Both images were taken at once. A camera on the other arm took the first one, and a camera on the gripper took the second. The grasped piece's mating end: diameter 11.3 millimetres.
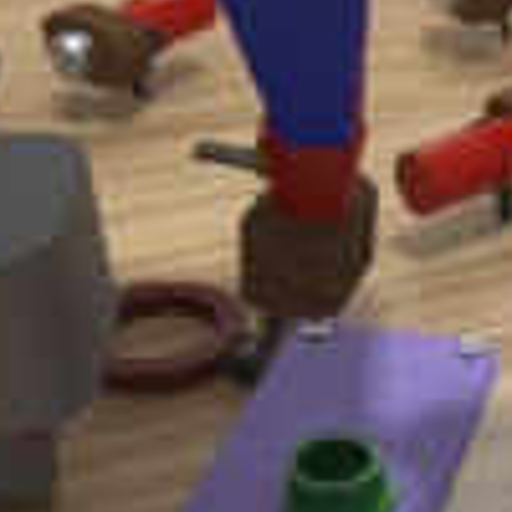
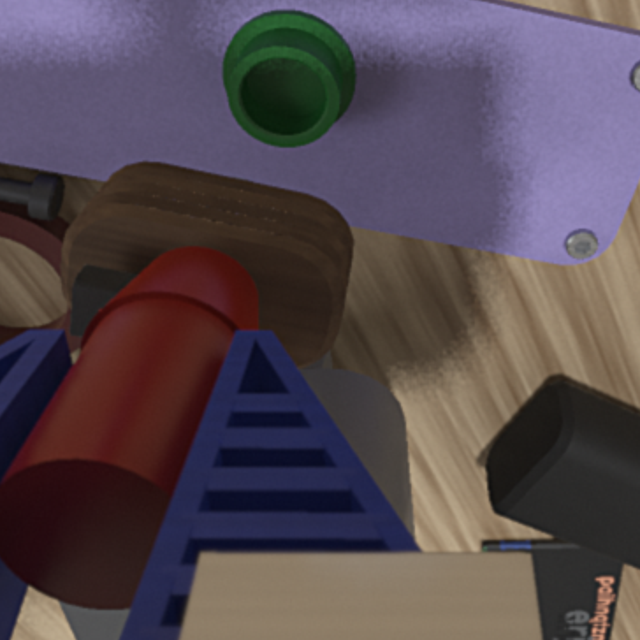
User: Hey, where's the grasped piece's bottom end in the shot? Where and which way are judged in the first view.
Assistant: (307, 307)
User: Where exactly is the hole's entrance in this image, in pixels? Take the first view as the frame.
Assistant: (333, 460)
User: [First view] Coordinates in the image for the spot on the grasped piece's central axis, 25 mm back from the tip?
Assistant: (312, 155)
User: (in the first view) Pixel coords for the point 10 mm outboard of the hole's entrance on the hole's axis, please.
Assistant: (328, 411)
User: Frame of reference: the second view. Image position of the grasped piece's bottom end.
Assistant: (236, 217)
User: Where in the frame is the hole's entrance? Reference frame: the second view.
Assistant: (283, 98)
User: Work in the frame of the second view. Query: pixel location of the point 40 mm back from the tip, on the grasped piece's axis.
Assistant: (132, 448)
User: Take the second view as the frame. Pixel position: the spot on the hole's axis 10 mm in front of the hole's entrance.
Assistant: (274, 131)
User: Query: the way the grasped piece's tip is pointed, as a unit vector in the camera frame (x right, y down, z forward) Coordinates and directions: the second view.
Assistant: [0.02, -0.44, 0.90]
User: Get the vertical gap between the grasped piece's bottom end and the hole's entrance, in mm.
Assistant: 27.9 mm
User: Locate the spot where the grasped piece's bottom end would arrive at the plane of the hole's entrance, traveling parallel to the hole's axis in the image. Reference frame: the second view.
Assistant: (267, 112)
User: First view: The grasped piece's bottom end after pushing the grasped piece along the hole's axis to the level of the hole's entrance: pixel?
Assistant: (322, 451)
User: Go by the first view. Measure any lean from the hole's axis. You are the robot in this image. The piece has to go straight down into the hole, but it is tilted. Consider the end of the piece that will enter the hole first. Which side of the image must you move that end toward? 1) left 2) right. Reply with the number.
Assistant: 2
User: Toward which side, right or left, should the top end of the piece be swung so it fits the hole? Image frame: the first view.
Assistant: left
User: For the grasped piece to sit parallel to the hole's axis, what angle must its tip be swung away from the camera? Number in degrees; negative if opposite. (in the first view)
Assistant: 1
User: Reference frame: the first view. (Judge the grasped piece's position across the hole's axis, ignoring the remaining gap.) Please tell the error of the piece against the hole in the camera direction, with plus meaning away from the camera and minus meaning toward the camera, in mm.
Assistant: +2.8 mm
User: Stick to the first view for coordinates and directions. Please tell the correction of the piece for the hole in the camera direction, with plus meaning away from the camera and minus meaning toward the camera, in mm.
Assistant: -2.8 mm
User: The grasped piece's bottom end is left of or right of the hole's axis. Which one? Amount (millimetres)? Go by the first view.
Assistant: Left, 1.7 mm
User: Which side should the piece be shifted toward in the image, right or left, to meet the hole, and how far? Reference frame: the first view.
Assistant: Right, 1.7 mm
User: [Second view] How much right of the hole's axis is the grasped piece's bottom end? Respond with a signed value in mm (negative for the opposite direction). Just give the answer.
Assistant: -1.7
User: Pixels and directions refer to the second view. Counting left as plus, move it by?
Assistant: -1.7 mm
